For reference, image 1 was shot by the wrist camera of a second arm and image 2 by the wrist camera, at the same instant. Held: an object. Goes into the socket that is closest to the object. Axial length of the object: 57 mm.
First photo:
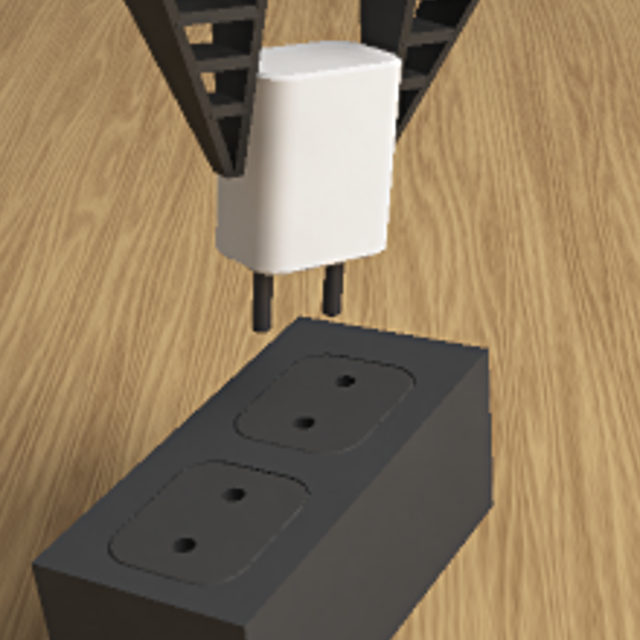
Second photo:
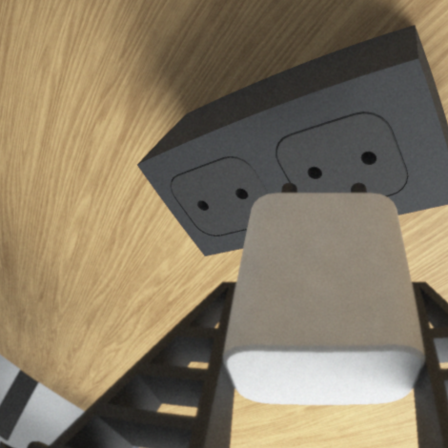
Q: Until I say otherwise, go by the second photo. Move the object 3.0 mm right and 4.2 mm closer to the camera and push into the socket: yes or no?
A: No. That move goes the wrong way. Swing the object's rear end 10 degrees left, pivoting on its tip. Twist it 24 degrees counterclockwise, as seen from its rear end. Shift the object 3.0 mm right and 4.2 mm farther from the camera. Then guide it straight in.
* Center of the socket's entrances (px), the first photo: (324, 401)
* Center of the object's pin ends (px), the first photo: (296, 322)
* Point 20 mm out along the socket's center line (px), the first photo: (316, 323)
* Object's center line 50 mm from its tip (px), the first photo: (309, 93)
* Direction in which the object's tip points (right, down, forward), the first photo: [-0.02, 0.88, 0.48]
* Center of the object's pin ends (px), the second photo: (324, 187)
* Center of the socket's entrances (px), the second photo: (341, 165)
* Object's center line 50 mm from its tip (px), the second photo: (324, 347)
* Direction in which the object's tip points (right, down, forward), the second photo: [0.00, -0.66, 0.76]
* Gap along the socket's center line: 19.3 mm
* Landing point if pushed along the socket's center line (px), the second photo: (335, 152)
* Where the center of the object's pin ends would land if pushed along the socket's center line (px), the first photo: (305, 397)

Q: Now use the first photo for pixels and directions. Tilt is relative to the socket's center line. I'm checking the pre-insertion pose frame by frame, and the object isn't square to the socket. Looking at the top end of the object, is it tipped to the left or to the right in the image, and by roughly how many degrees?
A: To the right, about 9°

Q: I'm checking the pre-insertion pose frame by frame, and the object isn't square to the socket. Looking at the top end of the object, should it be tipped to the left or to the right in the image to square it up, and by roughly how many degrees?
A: To the left, about 9°
